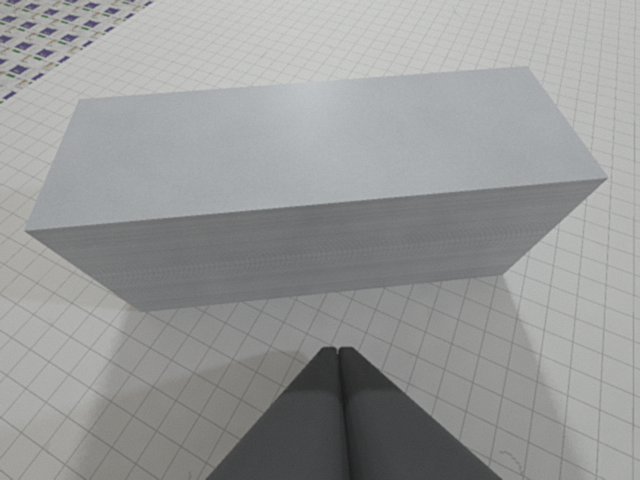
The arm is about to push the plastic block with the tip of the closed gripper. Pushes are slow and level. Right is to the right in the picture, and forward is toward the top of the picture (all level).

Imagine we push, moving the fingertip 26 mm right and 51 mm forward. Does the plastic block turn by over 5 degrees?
Yes.
